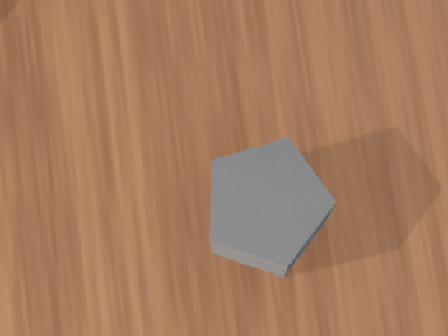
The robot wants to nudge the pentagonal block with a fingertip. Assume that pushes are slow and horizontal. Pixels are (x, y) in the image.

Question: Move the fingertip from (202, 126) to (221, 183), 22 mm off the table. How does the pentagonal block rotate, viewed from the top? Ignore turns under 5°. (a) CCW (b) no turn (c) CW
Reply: a
